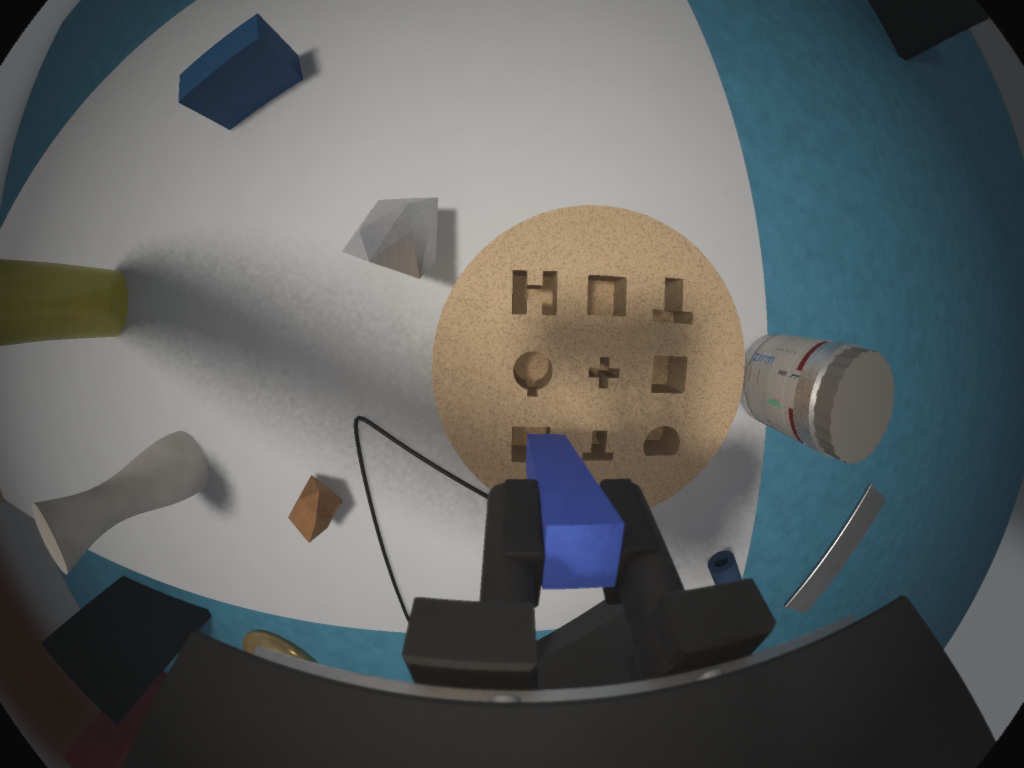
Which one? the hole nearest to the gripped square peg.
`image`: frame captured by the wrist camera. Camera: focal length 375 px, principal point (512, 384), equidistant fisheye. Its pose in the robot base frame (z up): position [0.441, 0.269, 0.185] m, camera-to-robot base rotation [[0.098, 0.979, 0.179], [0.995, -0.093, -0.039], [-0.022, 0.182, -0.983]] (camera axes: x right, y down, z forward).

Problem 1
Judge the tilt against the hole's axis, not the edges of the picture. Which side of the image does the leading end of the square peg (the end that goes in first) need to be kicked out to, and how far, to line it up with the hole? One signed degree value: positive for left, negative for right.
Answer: -2°

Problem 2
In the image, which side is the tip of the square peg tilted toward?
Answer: Left

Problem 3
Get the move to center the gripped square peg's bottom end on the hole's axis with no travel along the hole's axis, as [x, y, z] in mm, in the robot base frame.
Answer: [0.4, -6.4, 0.0]

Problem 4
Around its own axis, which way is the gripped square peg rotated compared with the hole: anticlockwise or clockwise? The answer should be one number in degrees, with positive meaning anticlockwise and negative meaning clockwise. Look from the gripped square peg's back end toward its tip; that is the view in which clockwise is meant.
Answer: -1

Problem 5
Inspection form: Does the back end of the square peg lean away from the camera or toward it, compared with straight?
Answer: The back end leans 5° toward the camera.

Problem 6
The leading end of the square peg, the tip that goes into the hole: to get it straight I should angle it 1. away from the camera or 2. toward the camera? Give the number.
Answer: 2

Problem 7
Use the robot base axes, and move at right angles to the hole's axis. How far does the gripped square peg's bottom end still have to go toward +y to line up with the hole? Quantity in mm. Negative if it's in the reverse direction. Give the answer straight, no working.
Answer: -6.4

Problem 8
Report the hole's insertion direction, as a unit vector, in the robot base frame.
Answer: [0.00, 0.00, -1.00]

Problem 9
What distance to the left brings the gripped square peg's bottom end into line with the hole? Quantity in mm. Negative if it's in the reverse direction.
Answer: 6.4

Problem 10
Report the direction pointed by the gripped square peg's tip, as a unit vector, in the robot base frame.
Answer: [0.10, -0.04, -0.99]
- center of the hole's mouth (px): (530, 444)
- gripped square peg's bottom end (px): (545, 452)
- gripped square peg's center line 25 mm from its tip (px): (551, 469)
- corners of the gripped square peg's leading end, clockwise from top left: (527, 433), (564, 434), (562, 470), (525, 469)
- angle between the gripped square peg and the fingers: 17 degrees
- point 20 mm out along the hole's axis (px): (531, 460)
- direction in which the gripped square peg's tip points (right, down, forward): [-0.01, -0.08, 1.00]
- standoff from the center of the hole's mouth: 12.9 mm
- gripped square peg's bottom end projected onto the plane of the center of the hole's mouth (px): (543, 442)
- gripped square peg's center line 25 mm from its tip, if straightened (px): (549, 474)
